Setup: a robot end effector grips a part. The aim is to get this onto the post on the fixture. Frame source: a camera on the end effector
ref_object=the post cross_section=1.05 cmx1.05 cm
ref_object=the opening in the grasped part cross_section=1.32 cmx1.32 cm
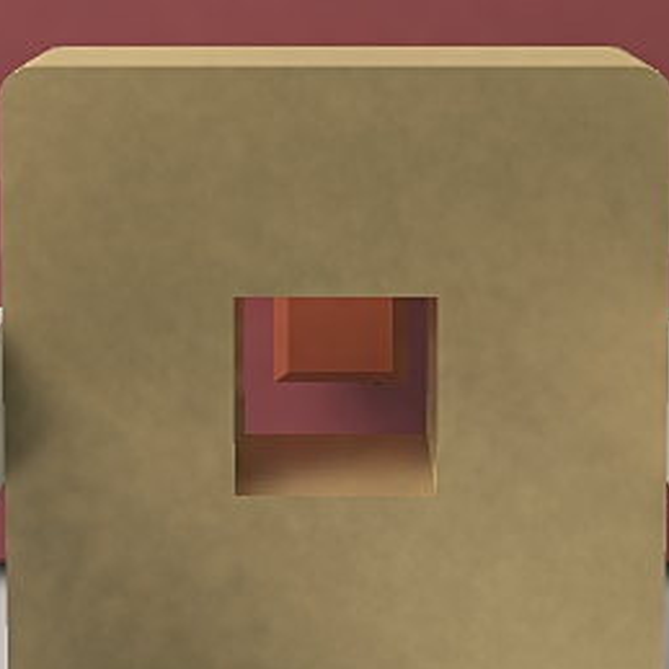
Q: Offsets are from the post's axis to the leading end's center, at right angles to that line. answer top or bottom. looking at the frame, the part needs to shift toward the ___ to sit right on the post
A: bottom

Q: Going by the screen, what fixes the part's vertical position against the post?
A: Bring it lower
